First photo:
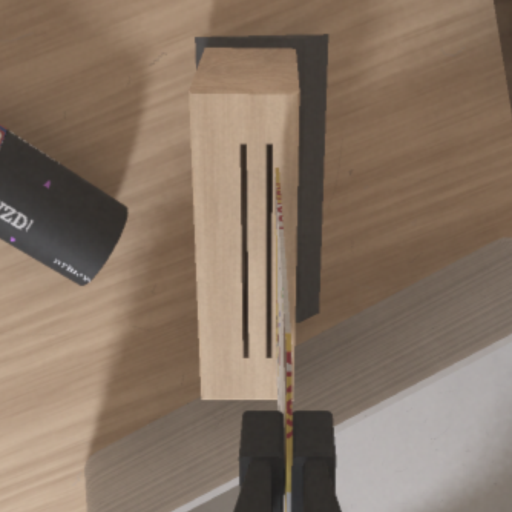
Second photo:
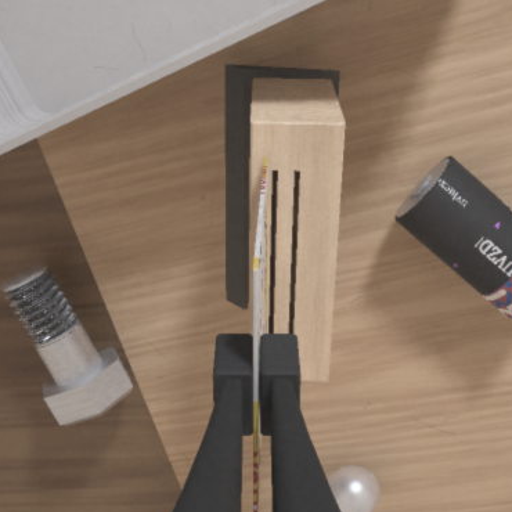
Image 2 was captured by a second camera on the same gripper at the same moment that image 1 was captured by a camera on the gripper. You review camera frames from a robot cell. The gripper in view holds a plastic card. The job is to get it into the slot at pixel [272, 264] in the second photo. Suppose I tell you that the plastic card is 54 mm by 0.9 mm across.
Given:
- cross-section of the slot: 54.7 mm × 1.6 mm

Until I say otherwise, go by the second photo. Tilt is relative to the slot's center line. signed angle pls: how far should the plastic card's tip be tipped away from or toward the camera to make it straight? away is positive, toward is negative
-3.1°

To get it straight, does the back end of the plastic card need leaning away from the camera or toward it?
Away from the camera

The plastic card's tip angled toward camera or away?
away

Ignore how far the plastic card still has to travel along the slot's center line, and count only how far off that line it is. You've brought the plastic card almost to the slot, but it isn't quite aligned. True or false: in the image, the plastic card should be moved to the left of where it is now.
False

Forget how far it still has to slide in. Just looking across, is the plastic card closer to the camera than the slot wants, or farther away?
closer

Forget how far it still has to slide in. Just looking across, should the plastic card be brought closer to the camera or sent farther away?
farther away
